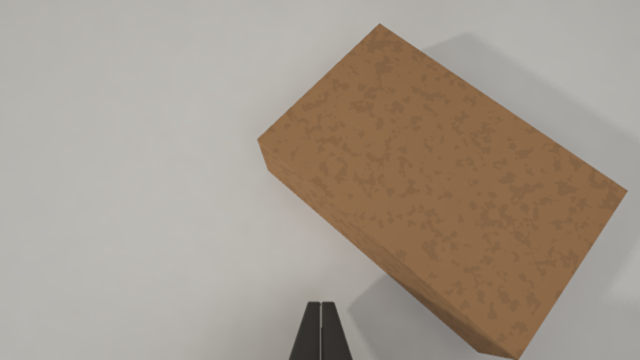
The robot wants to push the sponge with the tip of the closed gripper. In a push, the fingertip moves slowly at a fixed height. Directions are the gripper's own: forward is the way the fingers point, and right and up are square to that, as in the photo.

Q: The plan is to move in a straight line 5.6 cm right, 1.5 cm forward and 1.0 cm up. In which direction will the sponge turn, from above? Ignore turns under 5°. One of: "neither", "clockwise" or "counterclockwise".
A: counterclockwise

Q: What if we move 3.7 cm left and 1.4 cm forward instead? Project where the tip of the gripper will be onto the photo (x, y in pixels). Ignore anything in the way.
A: (215, 275)

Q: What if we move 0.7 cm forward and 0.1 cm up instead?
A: (321, 291)

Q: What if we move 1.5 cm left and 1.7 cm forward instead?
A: (279, 270)
